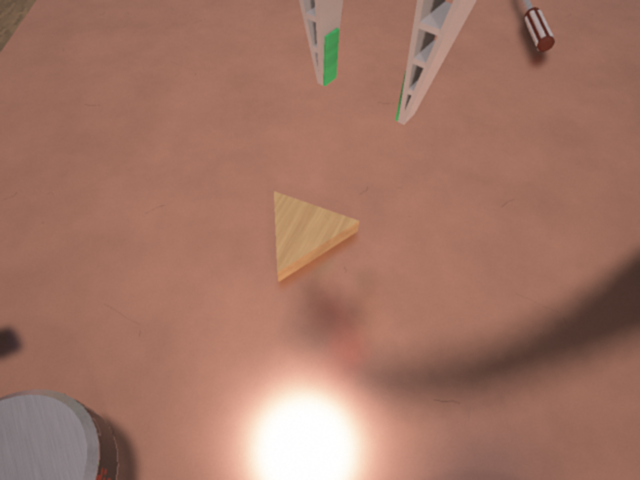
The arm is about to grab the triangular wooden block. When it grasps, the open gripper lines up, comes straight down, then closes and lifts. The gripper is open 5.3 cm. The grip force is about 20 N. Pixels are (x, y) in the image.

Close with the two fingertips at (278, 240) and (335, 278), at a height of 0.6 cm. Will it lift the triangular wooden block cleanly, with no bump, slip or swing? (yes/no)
no
